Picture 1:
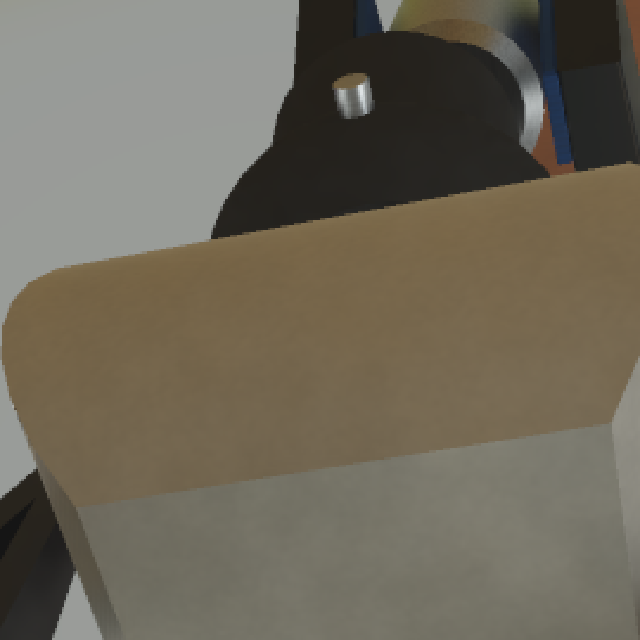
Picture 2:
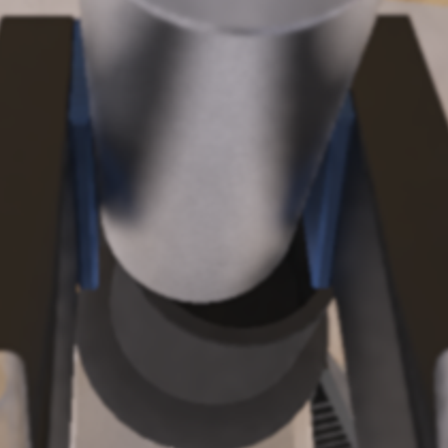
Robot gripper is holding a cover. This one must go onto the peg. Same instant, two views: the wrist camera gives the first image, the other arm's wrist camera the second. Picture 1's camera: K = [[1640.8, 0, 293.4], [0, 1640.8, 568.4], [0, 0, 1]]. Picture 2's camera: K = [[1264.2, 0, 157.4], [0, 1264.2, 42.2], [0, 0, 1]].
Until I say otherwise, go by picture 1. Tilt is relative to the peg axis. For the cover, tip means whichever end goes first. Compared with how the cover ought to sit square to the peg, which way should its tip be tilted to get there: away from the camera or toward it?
Away from the camera
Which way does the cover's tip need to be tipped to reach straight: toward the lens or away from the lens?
Away from the lens, by 3°.
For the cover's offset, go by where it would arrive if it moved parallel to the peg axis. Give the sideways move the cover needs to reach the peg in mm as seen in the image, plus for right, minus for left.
+4.9 mm
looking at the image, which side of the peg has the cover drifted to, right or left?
left
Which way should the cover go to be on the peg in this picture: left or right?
right
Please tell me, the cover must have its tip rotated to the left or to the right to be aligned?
To the right.
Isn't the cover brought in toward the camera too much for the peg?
No
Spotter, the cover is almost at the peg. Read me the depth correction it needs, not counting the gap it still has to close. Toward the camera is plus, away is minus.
+1.6 mm
